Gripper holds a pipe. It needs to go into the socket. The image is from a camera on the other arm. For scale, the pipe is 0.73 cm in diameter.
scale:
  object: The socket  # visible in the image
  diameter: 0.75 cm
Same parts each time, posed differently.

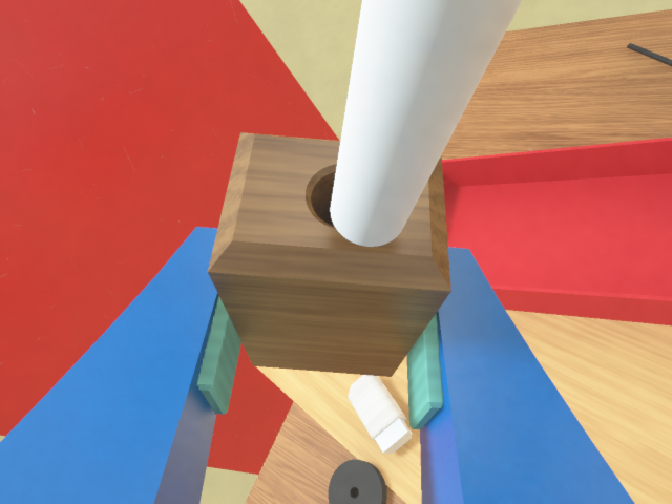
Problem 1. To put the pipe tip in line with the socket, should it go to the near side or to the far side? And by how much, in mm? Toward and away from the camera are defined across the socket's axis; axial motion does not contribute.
3.4 mm to the far side

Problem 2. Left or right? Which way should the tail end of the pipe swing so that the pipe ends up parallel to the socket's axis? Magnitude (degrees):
3 deg left

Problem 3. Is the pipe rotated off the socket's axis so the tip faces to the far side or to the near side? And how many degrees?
5 deg to the far side

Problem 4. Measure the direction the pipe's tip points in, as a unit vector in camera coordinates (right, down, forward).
[-0.09, 0.39, 0.92]

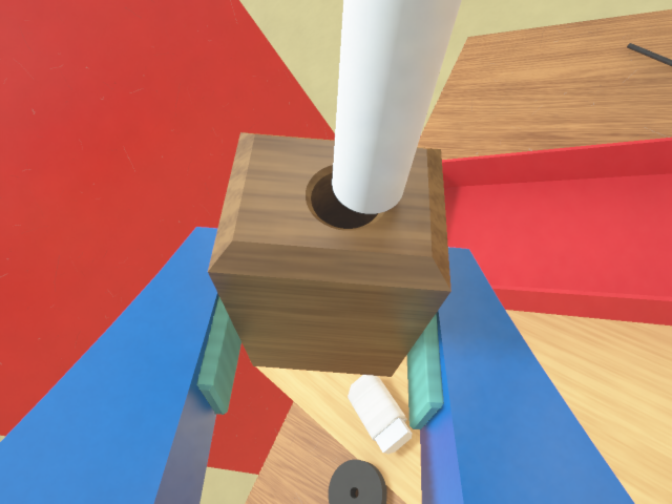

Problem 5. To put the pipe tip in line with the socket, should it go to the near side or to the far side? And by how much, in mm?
0.5 mm to the near side

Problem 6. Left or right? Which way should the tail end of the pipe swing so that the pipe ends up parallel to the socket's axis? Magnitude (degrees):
0 deg

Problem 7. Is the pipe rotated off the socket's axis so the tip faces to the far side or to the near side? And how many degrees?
0 deg

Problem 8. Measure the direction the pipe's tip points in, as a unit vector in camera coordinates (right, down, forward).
[-0.05, 0.48, 0.87]

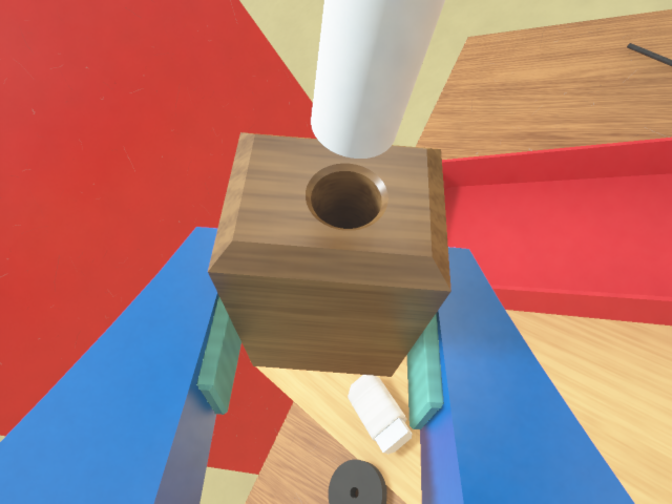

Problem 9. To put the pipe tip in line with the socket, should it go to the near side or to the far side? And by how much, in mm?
0.0 mm

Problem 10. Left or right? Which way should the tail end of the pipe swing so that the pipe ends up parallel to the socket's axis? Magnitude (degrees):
5 deg left

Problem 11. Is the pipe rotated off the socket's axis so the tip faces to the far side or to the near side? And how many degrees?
0 deg

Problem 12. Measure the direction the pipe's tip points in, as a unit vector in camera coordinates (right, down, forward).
[-0.13, 0.47, 0.87]

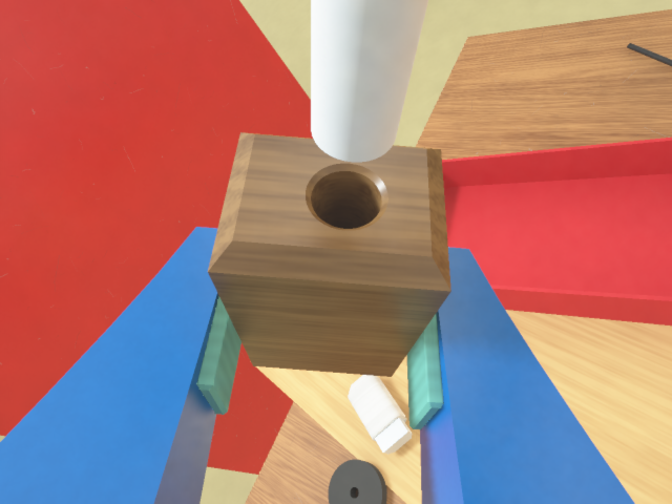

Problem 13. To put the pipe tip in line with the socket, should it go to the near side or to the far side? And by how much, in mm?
0.0 mm

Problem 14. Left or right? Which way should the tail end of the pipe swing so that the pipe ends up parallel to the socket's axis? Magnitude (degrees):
0 deg

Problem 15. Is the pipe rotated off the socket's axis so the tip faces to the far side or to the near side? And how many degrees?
0 deg

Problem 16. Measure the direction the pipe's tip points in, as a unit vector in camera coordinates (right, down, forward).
[-0.05, 0.49, 0.87]
